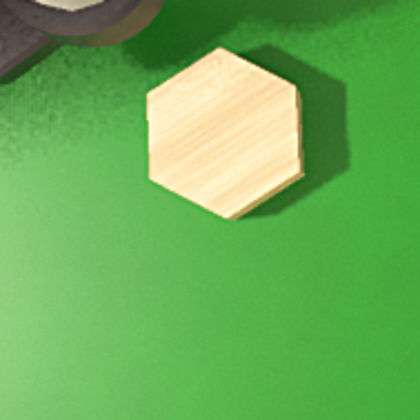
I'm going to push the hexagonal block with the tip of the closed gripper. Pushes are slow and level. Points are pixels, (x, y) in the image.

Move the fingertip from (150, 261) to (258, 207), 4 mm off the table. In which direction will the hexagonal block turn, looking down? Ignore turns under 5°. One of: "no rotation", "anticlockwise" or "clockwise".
anticlockwise
